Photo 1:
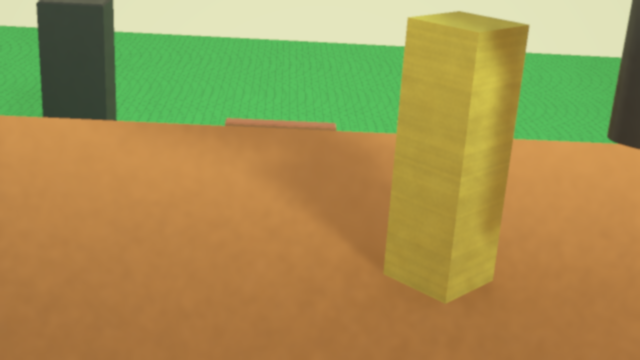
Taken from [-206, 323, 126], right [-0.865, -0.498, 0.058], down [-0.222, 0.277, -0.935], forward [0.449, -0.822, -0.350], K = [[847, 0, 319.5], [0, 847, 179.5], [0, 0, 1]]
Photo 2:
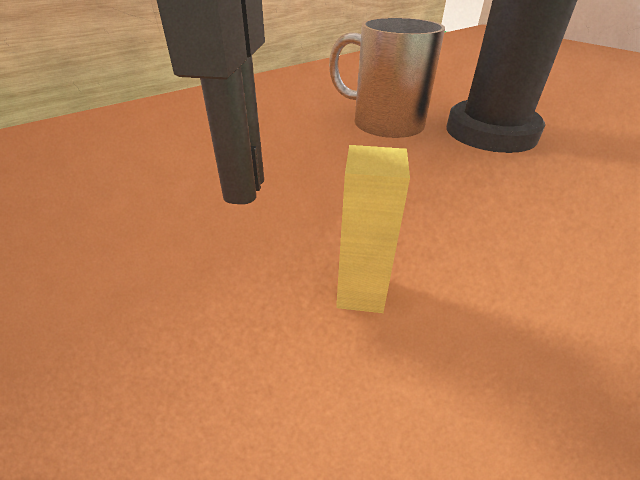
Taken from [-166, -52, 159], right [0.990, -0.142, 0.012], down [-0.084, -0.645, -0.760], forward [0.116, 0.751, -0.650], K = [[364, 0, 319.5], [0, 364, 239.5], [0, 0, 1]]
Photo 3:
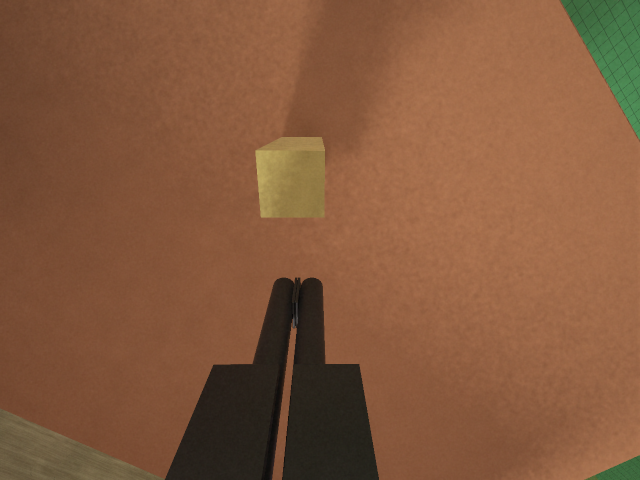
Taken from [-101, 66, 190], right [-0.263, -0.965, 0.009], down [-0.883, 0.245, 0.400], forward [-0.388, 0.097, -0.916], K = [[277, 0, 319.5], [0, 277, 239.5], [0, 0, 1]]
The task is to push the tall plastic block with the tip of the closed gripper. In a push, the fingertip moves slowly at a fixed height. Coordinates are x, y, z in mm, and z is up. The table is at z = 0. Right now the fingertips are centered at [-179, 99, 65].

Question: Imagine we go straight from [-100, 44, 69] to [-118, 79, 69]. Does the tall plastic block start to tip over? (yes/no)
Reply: yes
